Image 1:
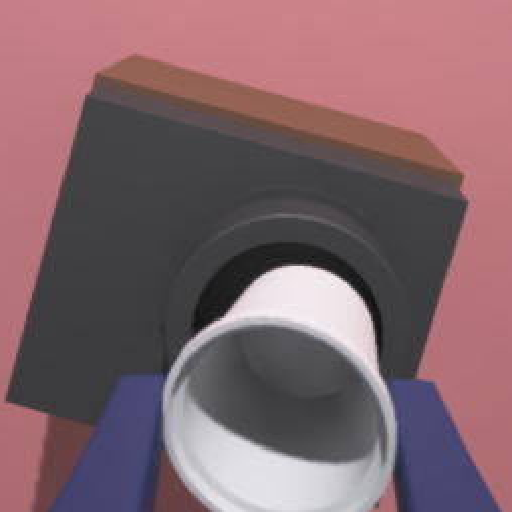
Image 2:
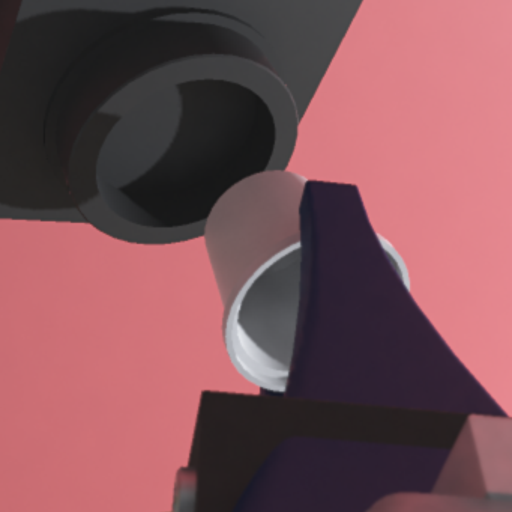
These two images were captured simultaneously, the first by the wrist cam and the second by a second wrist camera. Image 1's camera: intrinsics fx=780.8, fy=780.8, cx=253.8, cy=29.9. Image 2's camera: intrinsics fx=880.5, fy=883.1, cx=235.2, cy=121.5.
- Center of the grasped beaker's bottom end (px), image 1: (303, 333)
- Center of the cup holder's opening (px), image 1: (286, 336)
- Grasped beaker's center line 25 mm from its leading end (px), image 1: (275, 427)
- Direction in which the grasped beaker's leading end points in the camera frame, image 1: [0.21, -0.12, 0.97]
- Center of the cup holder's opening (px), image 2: (188, 157)
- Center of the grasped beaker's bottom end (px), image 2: (265, 225)
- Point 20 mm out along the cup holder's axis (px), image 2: (224, 229)
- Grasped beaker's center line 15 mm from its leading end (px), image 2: (295, 275)
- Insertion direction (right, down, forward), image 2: [-0.35, -0.60, 0.72]
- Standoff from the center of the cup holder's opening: 0.0183 m
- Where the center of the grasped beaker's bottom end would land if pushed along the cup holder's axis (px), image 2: (229, 161)
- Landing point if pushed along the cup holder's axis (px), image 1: (300, 289)
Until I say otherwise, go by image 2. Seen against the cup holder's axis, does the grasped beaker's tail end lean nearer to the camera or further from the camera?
Nearer
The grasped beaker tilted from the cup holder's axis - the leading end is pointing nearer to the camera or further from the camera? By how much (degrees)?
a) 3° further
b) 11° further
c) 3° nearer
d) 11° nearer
b
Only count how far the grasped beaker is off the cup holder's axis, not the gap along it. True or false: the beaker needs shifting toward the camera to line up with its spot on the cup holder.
True
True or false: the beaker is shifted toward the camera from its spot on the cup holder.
False
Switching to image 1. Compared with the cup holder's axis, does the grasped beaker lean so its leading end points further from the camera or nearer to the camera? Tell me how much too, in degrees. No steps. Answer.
Nearer, 3°
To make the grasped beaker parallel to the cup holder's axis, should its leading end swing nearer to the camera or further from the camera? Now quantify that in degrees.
Further, 3°
